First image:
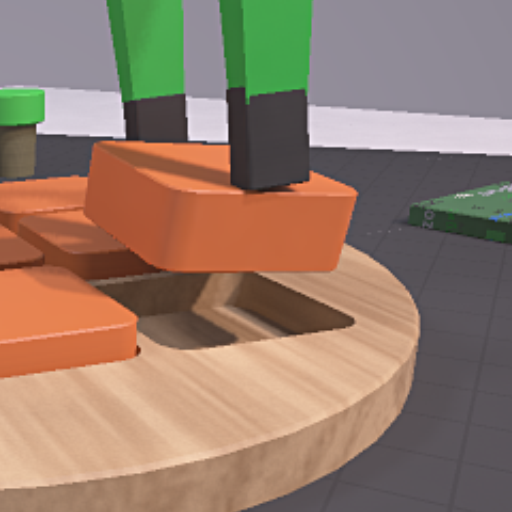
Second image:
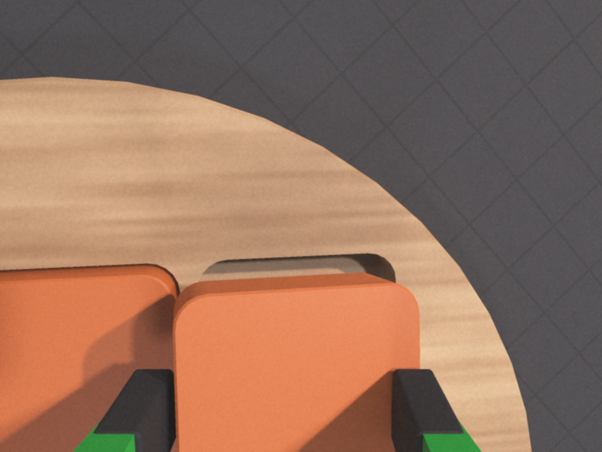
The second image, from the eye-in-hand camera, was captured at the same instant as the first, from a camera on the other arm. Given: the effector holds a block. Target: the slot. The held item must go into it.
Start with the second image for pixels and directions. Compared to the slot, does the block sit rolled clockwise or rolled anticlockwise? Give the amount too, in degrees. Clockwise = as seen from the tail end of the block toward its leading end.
clockwise, 1 degree

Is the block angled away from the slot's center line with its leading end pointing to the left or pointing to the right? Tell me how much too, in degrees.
left, 6 degrees

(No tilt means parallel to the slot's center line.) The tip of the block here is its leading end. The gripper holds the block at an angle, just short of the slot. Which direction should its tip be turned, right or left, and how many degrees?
Right, 6 degrees

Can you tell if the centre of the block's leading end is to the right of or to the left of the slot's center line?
left

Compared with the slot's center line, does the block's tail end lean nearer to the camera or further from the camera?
nearer

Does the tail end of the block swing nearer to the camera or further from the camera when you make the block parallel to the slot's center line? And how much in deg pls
further, 5 degrees

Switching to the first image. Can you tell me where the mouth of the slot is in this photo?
[212, 304]

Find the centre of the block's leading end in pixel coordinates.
[202, 239]

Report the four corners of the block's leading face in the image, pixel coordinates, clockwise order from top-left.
[74, 209], [235, 212], [348, 272], [159, 273]

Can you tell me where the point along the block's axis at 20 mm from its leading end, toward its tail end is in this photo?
[217, 166]

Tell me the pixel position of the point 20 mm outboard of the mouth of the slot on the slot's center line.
[216, 233]

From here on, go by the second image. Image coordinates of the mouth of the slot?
[300, 352]

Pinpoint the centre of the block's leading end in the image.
[286, 382]

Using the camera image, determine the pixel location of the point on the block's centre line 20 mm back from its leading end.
[305, 413]

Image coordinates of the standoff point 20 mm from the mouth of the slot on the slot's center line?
[312, 383]

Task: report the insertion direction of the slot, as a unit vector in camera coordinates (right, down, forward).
[-0.14, -0.15, 0.98]

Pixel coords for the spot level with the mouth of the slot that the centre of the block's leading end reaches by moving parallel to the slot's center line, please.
[279, 356]

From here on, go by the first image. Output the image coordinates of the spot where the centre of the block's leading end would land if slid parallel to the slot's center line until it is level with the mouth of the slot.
[198, 298]

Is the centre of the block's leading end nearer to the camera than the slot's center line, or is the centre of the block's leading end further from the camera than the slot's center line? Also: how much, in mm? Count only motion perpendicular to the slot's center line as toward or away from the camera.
further, 5 mm

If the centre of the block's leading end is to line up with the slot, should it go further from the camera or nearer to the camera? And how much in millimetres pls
nearer, 5 mm
